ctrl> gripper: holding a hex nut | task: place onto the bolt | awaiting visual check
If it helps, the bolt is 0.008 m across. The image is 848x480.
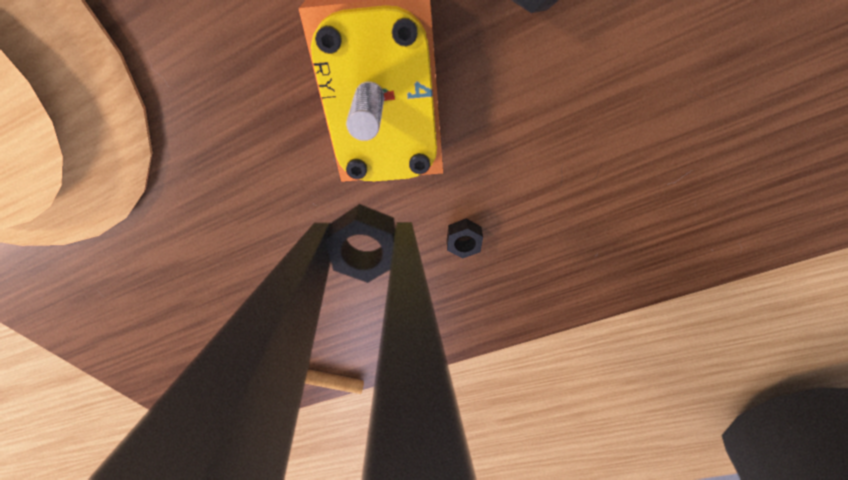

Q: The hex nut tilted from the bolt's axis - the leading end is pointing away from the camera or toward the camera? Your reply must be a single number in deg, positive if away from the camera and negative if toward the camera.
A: 7
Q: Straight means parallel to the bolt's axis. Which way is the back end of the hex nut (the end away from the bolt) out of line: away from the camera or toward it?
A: Toward it
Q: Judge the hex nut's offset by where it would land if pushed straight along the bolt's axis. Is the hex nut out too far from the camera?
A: Yes
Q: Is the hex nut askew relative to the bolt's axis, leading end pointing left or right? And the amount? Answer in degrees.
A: Right, 2°
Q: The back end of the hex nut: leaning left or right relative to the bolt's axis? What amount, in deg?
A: Left, 2°
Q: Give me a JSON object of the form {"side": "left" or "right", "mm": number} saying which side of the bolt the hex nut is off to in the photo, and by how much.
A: {"side": "right", "mm": 4.9}
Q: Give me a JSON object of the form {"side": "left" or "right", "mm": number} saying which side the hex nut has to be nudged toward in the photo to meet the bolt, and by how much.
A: {"side": "left", "mm": 4.9}
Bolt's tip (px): (362, 126)
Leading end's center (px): (365, 234)
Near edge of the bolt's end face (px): (365, 111)
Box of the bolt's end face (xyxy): [346, 111, 379, 141]
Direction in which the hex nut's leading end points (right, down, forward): [0.01, -0.54, 0.84]
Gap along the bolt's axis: 27.4 mm
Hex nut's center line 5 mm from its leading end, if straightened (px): (363, 250)
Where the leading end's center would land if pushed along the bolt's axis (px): (376, 166)
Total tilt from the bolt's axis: 7°
